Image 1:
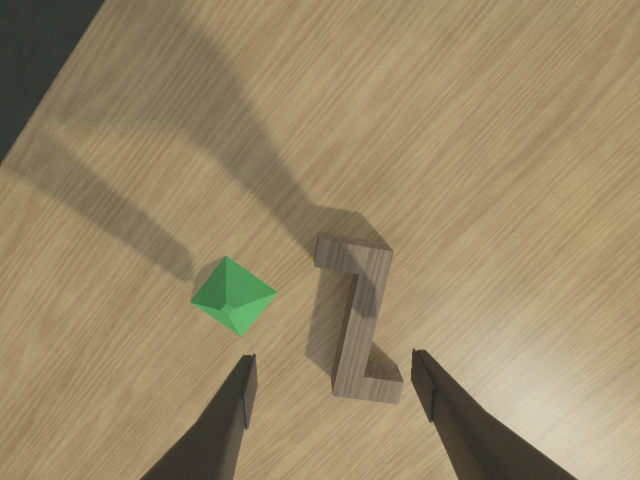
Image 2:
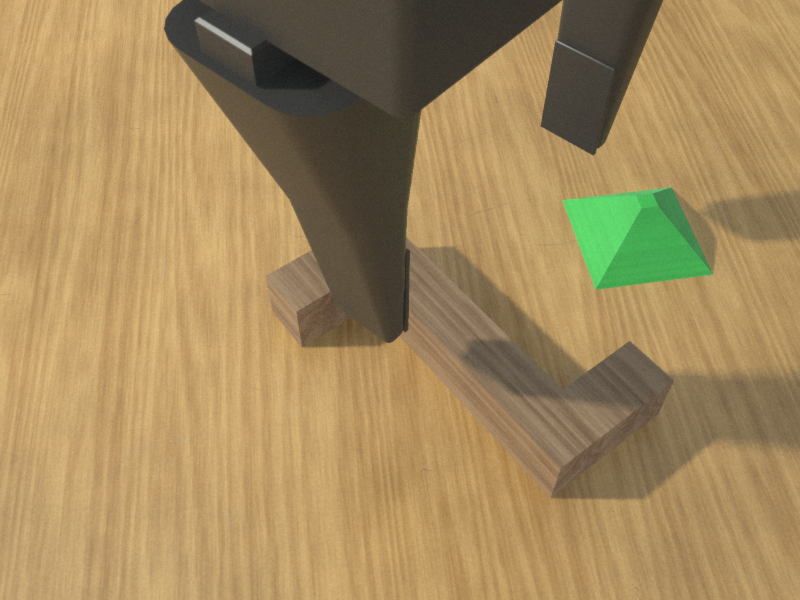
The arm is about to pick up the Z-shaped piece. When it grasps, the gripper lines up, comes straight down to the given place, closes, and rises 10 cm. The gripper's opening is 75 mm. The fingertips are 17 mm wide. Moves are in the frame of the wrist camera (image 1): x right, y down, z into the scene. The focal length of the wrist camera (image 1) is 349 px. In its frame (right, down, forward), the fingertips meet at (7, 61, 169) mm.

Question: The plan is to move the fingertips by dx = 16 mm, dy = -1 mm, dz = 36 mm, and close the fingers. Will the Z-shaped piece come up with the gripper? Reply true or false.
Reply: true

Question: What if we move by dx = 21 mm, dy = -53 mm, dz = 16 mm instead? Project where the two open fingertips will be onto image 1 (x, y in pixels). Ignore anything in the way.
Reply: (301, 258) and (442, 255)

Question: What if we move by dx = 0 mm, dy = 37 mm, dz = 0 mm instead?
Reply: (256, 444) and (411, 439)

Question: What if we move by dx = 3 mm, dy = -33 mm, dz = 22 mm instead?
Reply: (269, 293) and (405, 290)
